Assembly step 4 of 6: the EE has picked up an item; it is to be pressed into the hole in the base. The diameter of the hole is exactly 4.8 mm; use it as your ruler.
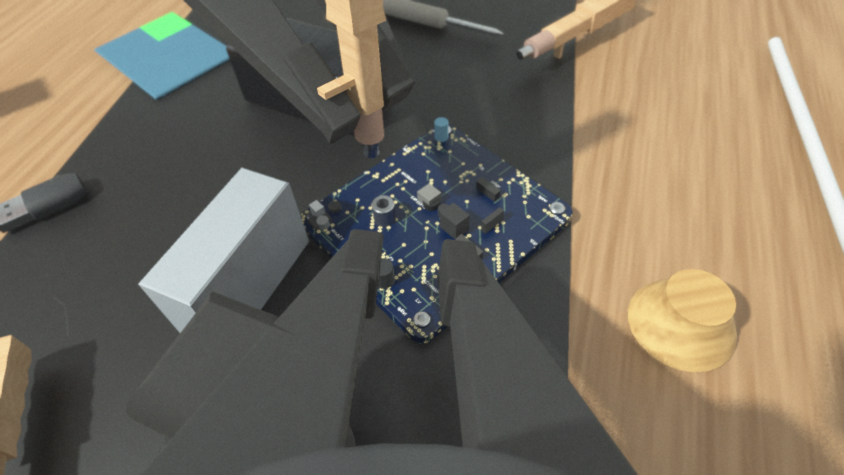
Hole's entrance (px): (382, 203)
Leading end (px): (371, 153)
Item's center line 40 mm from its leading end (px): (357, 34)
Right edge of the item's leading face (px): (378, 153)
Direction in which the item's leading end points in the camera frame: [0.02, 0.65, 0.76]
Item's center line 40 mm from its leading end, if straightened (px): (353, 39)
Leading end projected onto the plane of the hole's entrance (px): (380, 210)
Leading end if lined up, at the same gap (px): (374, 146)
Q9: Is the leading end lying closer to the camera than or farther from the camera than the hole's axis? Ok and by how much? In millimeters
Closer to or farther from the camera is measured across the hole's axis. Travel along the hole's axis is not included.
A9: Closer, 3.0 mm
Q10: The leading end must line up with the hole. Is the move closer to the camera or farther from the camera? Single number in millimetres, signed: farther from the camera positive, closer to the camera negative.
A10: 3.0
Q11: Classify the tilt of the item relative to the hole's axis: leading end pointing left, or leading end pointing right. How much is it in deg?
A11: Left, 2°
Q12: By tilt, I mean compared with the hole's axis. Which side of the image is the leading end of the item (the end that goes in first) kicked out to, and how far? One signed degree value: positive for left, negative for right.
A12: 2°
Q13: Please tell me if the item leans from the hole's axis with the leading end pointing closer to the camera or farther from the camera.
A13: Closer
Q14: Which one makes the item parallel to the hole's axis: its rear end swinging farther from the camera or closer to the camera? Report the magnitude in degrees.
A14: Closer, 3°
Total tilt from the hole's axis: 3°
